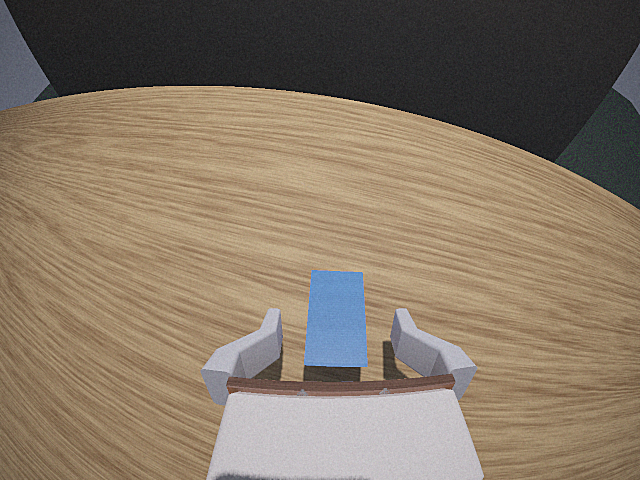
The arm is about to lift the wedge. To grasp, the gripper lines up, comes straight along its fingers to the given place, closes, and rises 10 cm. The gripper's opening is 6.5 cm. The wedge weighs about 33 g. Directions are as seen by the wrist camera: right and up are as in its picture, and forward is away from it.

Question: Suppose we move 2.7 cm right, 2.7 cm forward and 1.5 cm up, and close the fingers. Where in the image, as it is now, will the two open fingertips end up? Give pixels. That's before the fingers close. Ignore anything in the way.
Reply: (326, 291) and (420, 290)

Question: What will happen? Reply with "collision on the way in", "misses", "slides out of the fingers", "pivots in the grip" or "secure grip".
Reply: collision on the way in

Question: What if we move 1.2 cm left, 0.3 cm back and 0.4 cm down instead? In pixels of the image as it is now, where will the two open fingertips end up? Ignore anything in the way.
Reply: (260, 331) and (373, 332)
